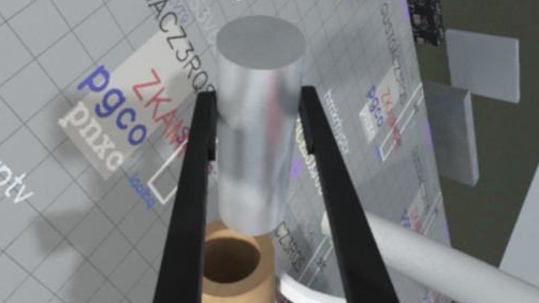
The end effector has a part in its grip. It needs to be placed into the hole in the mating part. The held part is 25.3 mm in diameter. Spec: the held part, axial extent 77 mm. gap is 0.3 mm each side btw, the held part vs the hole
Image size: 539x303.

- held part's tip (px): [252, 205]
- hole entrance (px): [228, 254]
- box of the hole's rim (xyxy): [194, 229, 260, 283]
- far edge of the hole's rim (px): [227, 229]
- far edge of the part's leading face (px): [250, 178]
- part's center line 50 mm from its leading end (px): [257, 110]
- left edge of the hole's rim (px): [194, 257]
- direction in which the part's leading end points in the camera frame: [-0.07, 0.78, 0.63]
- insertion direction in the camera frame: [-0.01, 0.87, 0.49]
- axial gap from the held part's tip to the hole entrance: 24.2 mm
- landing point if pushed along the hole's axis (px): [253, 249]

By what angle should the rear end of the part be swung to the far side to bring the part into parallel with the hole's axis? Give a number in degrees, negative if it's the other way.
9

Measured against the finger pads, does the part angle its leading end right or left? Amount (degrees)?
left, 4°

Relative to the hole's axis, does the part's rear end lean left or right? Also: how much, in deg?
right, 2°
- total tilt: 10°
